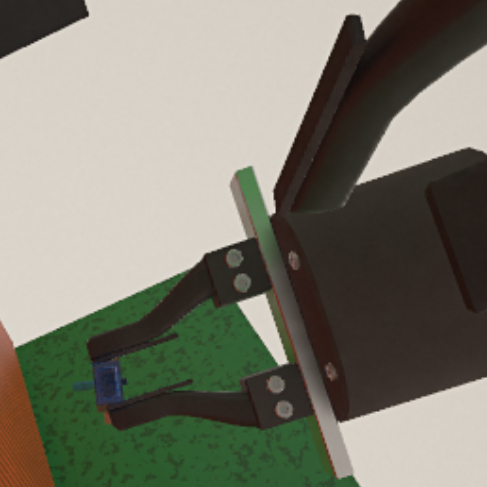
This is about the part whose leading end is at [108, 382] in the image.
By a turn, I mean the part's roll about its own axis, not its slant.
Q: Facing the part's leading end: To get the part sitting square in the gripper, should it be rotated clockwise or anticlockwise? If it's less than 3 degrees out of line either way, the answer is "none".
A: anticlockwise
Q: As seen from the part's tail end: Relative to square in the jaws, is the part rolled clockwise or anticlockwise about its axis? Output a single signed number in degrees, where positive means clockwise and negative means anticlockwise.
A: -12
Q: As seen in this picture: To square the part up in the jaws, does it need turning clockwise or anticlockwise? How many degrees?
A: 12 degrees anticlockwise
